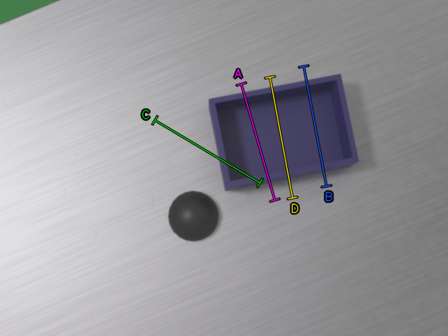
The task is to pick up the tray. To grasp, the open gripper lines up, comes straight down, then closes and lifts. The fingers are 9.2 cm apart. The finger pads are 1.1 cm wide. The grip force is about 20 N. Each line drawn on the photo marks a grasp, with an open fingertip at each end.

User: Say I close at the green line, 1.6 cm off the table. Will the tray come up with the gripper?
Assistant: No.
